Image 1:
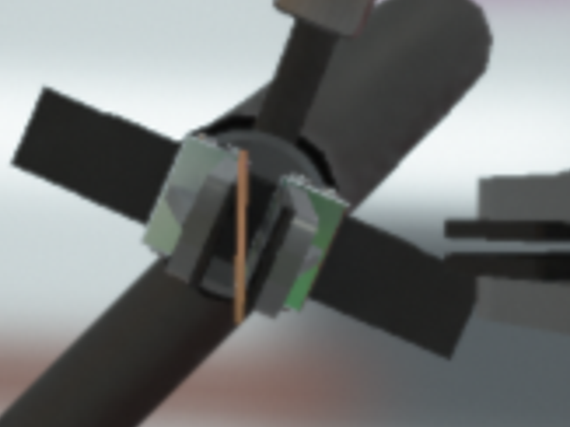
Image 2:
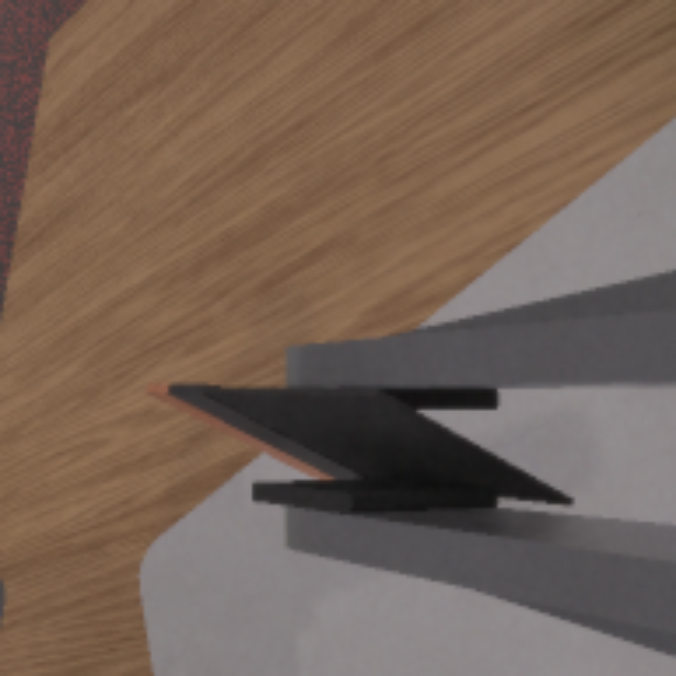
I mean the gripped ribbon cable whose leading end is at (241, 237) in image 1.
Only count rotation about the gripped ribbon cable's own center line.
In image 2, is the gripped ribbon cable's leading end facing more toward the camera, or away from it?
away
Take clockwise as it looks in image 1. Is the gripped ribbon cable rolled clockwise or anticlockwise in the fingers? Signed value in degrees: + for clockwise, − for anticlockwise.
-23
